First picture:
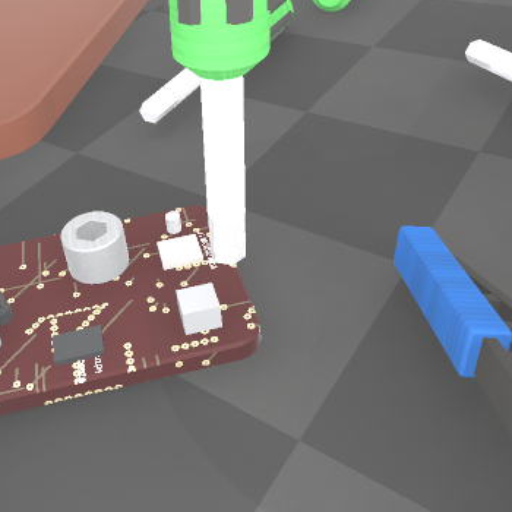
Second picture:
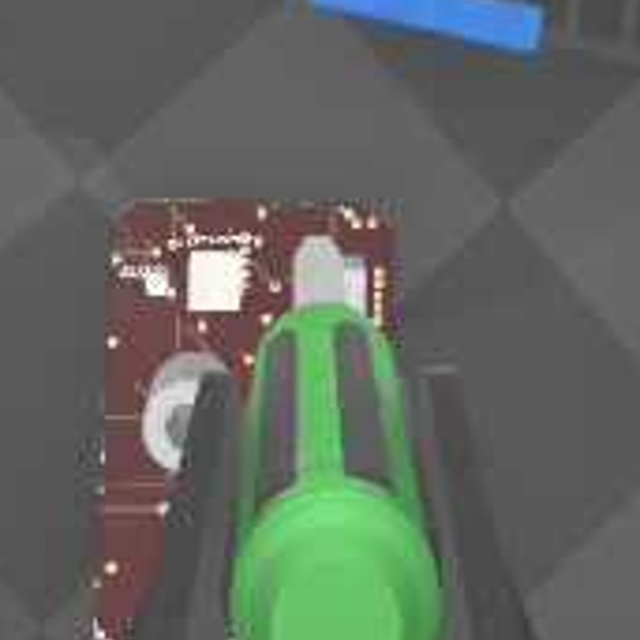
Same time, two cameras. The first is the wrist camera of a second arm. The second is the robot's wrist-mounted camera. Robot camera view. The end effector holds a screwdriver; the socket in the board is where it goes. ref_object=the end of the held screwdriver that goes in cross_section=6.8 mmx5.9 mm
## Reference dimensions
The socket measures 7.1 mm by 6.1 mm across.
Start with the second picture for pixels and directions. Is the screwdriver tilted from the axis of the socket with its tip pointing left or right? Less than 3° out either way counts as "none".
none
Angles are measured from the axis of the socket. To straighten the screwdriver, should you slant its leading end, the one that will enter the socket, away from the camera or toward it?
toward
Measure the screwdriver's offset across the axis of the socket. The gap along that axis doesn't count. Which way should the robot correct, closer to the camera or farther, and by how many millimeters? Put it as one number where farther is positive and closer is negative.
+25.0 mm
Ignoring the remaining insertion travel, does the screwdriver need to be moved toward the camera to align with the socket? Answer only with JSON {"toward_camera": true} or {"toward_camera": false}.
{"toward_camera": false}
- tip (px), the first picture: (227, 255)
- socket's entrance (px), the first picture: (91, 229)
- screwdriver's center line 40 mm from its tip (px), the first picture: (220, 56)
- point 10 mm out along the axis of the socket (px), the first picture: (82, 190)
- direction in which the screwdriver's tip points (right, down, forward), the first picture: [0.08, 0.85, 0.52]
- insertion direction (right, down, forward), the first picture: [0.13, 0.83, 0.55]
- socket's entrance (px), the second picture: (188, 427)
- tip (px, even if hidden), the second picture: (317, 255)
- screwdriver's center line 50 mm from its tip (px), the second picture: (325, 412)
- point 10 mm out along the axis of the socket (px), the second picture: (181, 466)
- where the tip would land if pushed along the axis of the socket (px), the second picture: (317, 252)
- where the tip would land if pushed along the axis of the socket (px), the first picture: (228, 259)
